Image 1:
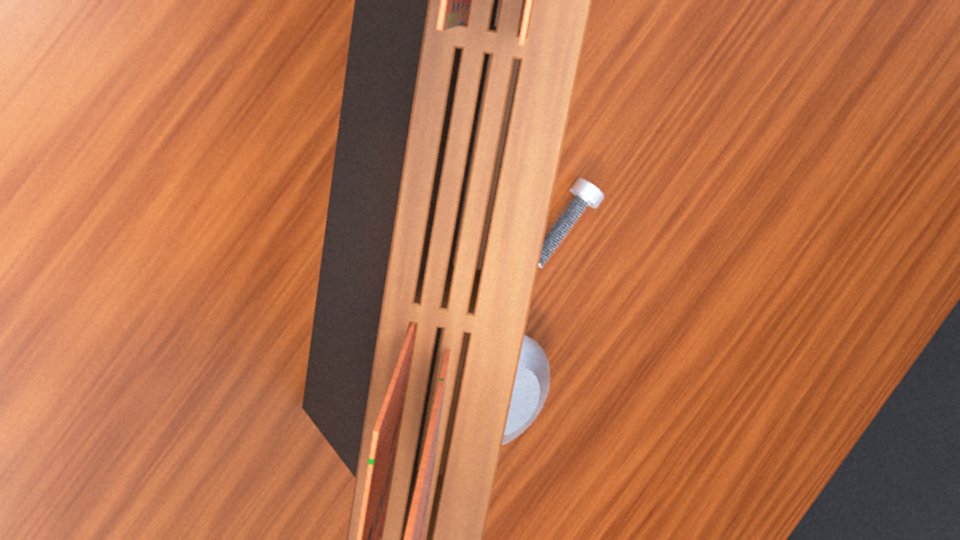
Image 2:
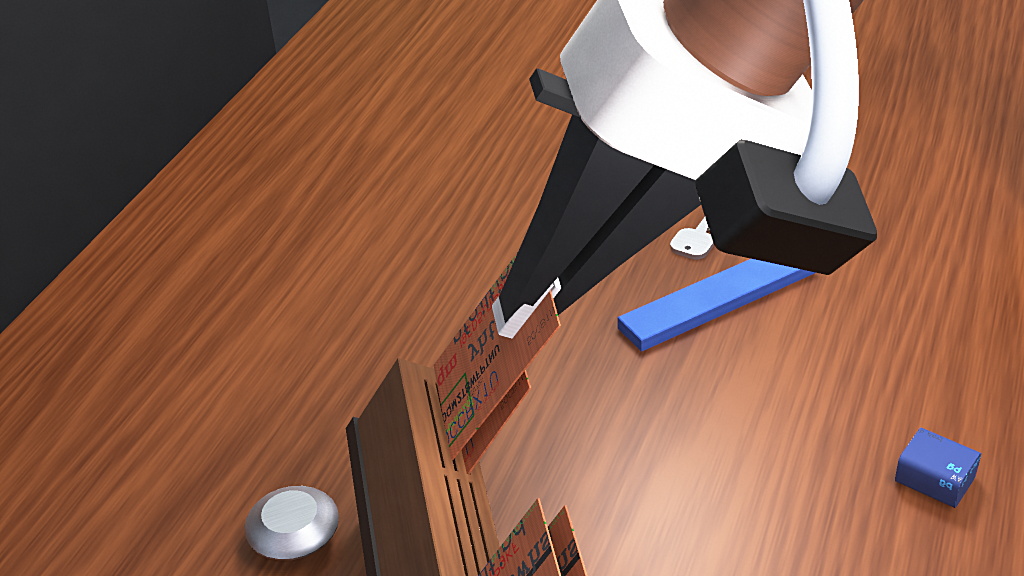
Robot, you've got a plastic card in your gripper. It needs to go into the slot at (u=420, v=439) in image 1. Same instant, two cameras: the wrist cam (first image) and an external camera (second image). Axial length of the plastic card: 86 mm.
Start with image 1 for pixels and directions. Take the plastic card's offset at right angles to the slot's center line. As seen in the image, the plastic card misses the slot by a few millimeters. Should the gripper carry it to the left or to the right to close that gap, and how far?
To the left, 3.8 mm
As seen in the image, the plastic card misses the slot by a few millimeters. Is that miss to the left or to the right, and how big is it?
To the right, 3.8 mm
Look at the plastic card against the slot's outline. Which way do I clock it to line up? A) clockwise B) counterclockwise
A
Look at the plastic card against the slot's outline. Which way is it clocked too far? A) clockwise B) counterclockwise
B
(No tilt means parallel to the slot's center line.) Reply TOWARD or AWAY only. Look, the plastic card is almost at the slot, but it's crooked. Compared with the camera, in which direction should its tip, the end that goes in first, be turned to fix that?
TOWARD
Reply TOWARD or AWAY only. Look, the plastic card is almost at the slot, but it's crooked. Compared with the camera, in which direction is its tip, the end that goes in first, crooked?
AWAY
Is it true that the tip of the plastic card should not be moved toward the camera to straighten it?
No
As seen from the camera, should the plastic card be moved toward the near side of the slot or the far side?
near
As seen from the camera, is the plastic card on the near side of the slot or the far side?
far
